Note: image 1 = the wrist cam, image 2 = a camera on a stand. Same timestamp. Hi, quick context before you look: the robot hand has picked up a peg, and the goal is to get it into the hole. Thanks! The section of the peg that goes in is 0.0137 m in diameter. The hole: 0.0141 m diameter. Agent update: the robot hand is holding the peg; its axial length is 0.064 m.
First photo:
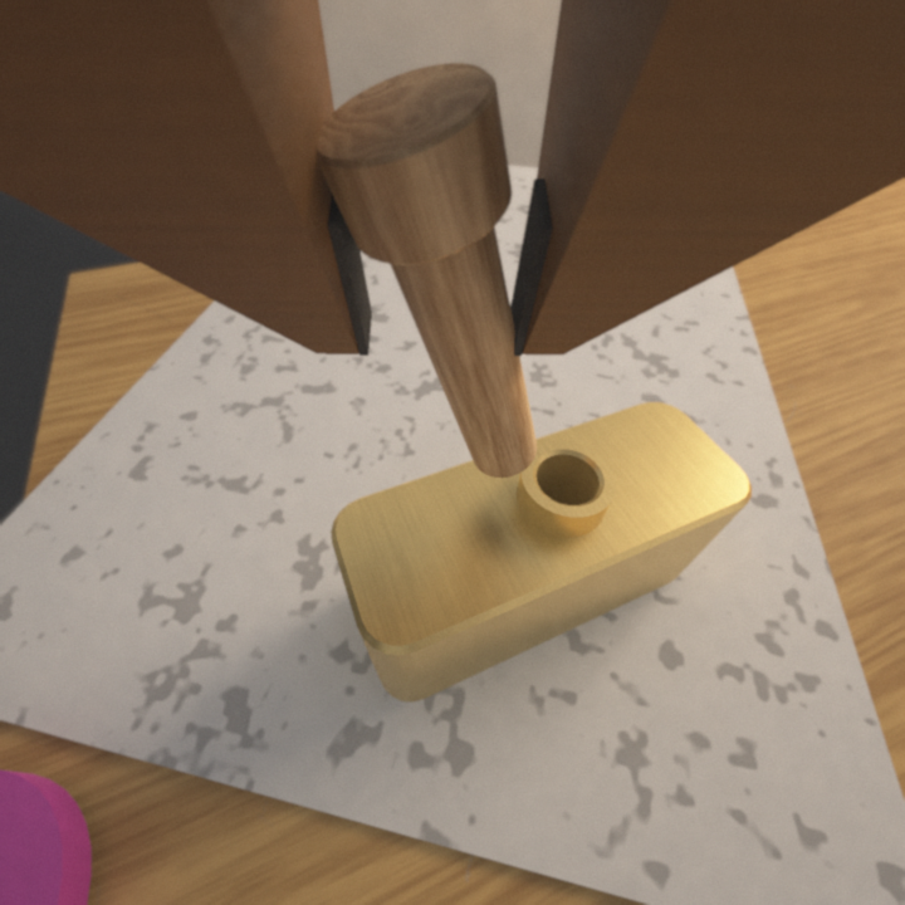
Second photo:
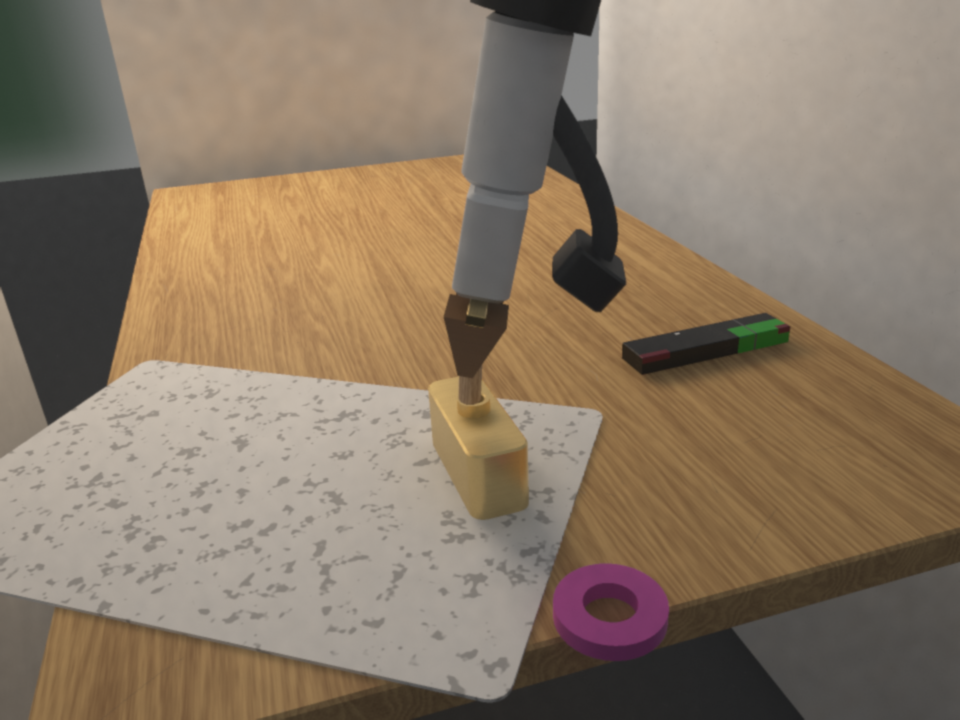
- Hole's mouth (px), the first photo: (568, 476)
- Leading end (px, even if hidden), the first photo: (504, 451)
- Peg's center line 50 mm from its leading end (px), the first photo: (438, 234)
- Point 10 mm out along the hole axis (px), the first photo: (578, 448)
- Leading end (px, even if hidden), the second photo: (469, 398)
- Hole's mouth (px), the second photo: (473, 397)
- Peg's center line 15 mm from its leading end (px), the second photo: (470, 380)
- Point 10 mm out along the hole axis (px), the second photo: (472, 383)
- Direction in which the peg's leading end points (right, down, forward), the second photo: [-0.03, 0.73, 0.69]
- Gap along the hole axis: 8.1 mm
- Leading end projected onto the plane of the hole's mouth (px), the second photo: (470, 409)
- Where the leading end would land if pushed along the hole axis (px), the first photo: (500, 474)
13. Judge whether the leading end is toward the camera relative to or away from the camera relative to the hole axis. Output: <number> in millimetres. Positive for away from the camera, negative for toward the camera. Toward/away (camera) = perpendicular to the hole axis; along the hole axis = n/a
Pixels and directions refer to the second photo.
-15.0
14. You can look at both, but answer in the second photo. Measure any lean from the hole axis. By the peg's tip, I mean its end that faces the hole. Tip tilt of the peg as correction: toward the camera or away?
As correction, the tip should be tilted 16° toward the camera.
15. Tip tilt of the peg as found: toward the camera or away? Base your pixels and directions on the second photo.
As found, the tip is tilted 16° away from the camera.
